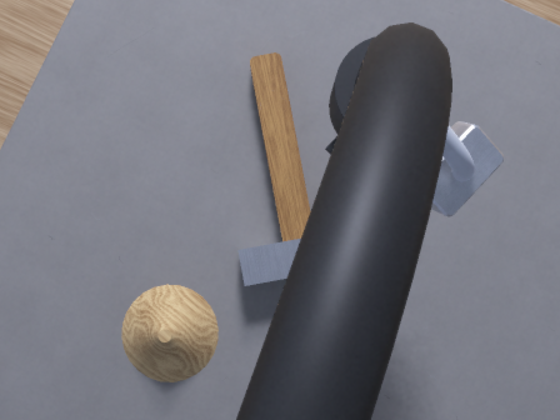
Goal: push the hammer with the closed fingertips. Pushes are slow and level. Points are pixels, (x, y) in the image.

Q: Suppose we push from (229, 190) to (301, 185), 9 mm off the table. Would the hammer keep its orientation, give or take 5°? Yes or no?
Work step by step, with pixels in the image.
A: In the image, it goes mostly right.
The center of mass is at (296, 248).
The push's line passes above the center of mass.
Pushing right, above the center of mass, turns it clockwise.
Answer: No
